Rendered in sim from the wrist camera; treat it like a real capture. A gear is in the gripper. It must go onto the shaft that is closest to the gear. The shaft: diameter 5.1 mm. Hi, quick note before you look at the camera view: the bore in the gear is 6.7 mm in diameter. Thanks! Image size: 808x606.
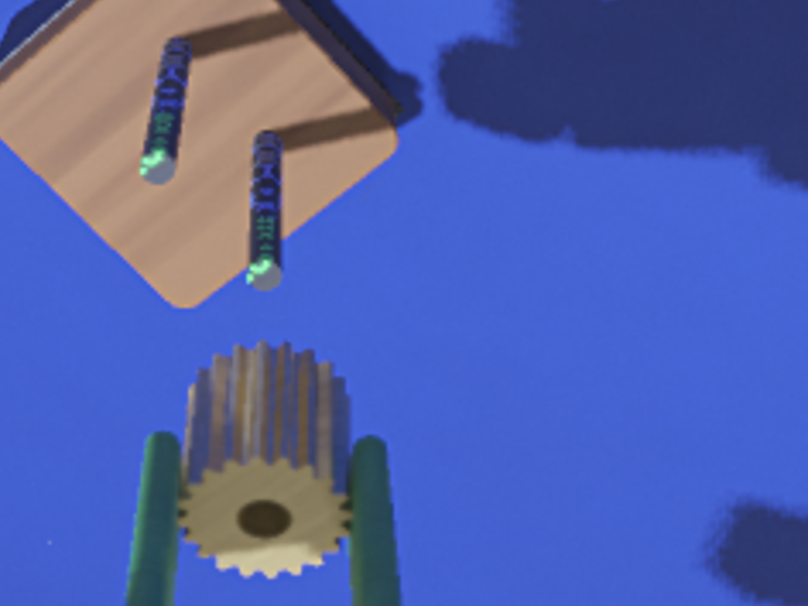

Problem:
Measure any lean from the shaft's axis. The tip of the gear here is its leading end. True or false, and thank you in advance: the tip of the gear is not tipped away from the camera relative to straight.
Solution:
True
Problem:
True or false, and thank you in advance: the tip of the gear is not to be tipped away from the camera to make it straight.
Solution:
False
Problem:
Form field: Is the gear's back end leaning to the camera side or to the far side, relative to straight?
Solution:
The back end leans 8° to the far side.
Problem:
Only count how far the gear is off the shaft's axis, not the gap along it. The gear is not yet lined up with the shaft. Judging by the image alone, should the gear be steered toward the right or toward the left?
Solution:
Toward the left
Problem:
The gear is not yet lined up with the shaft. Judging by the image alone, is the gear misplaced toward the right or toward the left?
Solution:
Toward the right
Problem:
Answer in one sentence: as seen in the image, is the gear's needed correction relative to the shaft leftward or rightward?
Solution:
Its needed correction is leftward.
